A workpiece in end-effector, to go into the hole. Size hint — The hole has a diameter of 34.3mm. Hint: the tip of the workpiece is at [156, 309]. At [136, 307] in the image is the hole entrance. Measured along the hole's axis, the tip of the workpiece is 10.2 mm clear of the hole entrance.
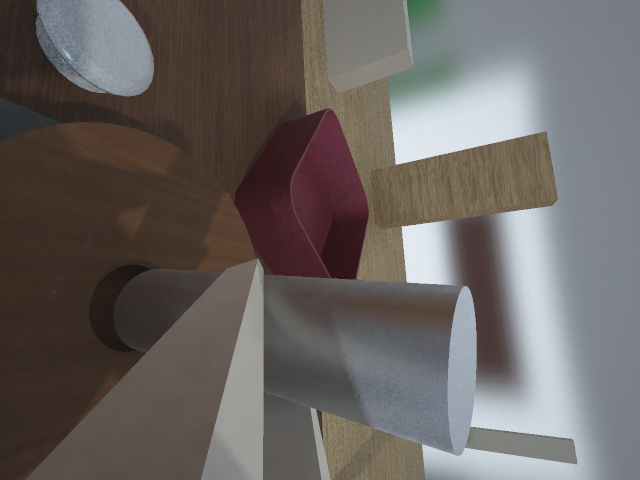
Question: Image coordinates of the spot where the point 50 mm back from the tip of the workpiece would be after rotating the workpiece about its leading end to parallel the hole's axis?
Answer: [262, 305]
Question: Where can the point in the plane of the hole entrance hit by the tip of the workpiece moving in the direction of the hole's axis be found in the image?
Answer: [139, 310]
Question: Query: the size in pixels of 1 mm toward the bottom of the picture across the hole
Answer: 2.5
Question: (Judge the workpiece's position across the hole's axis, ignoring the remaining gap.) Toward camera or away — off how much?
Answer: 1 mm away from the camera.
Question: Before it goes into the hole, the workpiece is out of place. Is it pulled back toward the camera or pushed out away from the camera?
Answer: Pushed out
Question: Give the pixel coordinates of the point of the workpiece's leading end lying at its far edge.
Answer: [191, 308]
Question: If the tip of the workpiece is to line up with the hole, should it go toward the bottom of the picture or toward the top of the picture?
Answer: up
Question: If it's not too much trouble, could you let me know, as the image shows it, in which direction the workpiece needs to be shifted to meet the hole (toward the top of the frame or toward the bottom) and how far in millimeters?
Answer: Toward the top of the frame, 1 mm
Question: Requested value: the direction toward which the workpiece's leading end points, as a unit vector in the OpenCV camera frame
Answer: [-0.83, 0.01, 0.56]
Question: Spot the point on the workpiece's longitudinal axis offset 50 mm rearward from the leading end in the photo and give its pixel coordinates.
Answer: [248, 326]
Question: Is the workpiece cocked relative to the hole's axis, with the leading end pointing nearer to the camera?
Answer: no
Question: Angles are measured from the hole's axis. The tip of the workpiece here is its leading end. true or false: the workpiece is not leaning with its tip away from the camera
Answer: false
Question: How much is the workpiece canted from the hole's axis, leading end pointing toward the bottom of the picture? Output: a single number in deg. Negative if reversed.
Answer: -7
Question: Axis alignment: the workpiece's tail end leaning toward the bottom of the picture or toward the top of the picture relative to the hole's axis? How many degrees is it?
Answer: down, 7 deg
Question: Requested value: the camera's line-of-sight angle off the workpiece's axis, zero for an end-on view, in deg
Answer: 31 deg
